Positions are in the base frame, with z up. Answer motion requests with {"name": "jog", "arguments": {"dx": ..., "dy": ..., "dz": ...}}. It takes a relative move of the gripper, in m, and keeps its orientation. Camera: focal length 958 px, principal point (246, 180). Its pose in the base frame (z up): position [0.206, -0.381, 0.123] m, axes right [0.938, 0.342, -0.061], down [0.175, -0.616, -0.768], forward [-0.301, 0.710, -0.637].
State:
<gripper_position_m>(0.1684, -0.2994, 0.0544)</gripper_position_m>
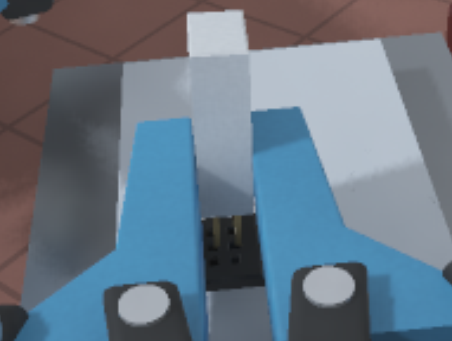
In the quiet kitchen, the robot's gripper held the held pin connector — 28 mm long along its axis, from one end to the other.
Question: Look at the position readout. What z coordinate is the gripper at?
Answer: 0.0544

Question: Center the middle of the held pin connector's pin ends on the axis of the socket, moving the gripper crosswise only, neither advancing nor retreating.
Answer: {"name": "jog", "arguments": {"dx": 0.0002, "dy": -0.0018, "dz": 0.0000}}

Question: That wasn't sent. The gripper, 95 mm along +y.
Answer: {"name": "jog", "arguments": {"dx": 0.0000, "dy": 0.0950, "dz": 0.0000}}
